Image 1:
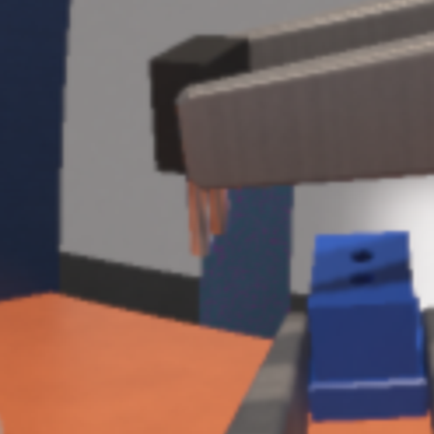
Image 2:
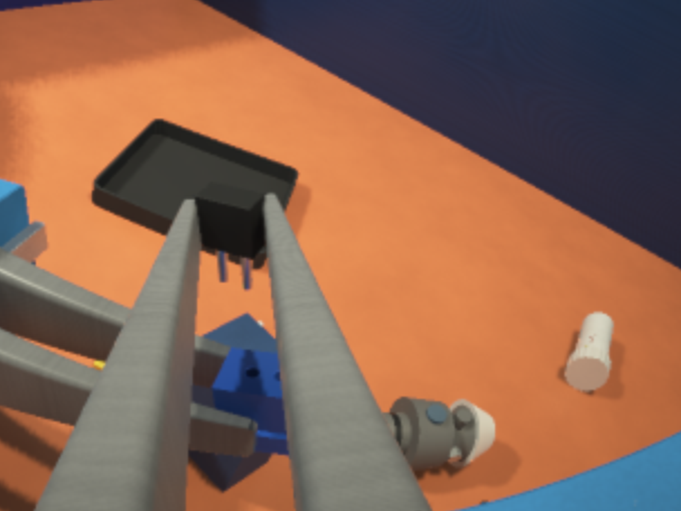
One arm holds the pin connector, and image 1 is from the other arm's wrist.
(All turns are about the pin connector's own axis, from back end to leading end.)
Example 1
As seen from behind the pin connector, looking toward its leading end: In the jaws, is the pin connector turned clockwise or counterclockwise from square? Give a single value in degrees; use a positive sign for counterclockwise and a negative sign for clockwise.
-29
